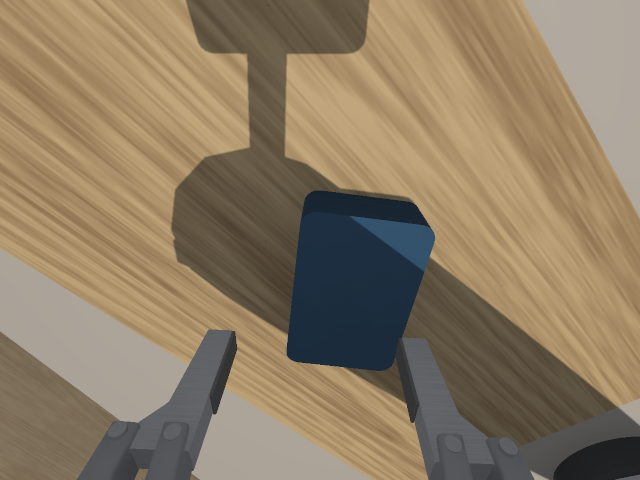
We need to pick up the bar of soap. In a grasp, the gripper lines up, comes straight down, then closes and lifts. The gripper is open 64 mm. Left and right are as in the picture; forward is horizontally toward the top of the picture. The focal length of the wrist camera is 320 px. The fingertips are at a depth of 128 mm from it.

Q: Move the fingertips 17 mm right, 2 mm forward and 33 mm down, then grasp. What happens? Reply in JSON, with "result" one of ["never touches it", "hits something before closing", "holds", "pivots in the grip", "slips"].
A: {"result": "holds"}
